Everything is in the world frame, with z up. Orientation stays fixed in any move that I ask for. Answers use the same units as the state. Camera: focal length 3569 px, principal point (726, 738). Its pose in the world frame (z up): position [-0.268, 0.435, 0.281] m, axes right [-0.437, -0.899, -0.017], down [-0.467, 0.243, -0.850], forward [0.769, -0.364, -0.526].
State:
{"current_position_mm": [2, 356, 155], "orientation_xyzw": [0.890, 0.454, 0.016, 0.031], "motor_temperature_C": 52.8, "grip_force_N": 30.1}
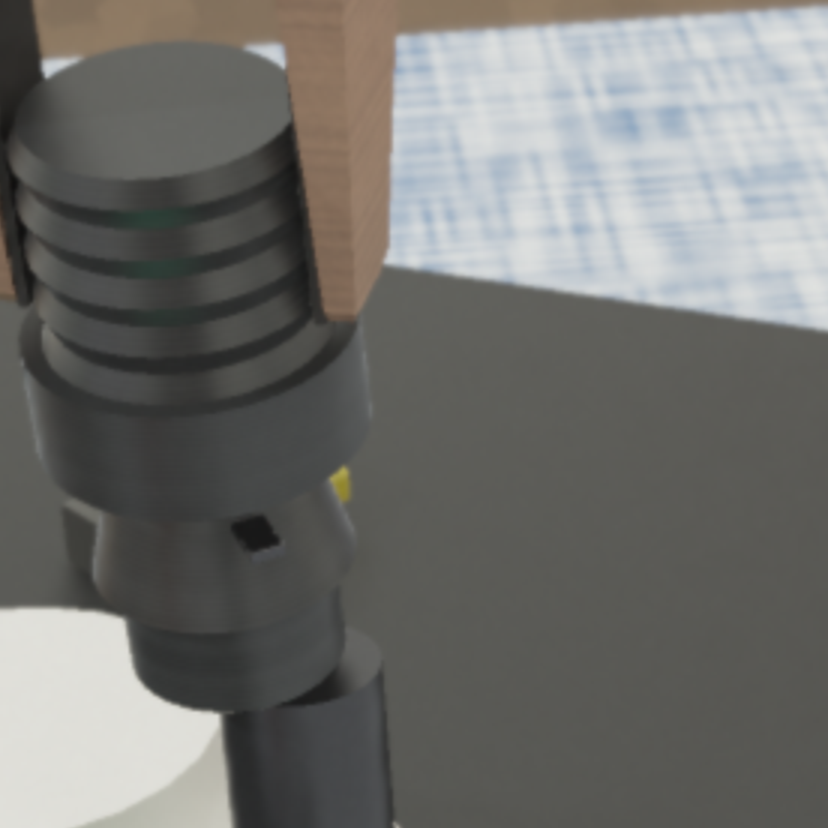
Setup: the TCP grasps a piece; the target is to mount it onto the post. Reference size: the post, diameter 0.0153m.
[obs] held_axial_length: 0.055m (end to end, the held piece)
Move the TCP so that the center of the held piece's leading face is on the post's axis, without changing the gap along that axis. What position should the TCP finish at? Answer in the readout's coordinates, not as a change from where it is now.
[0, 351, 155]
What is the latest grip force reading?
30.1 N
